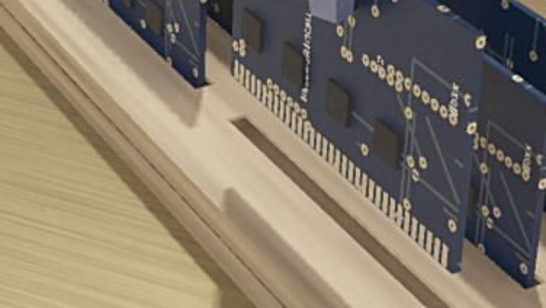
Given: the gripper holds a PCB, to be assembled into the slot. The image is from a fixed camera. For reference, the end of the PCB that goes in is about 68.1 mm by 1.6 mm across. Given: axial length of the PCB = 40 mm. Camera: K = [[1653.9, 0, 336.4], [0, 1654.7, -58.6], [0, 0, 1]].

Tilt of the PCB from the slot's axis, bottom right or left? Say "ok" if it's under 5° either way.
ok

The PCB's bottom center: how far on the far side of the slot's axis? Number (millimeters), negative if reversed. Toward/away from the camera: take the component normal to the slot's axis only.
-15

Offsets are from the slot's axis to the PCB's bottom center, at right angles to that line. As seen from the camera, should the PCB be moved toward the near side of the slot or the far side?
far

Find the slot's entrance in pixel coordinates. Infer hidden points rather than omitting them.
[333, 207]

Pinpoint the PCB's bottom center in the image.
[334, 164]

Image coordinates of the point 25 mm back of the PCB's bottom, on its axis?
[343, 29]

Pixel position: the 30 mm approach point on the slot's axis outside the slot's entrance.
[342, 56]

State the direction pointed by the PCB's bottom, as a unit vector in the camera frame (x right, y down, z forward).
[-0.06, 0.91, 0.41]

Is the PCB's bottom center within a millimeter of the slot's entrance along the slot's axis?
no

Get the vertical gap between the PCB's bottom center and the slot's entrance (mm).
18 mm

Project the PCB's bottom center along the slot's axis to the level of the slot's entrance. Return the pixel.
[329, 255]

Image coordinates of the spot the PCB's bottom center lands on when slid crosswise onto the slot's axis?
[338, 119]
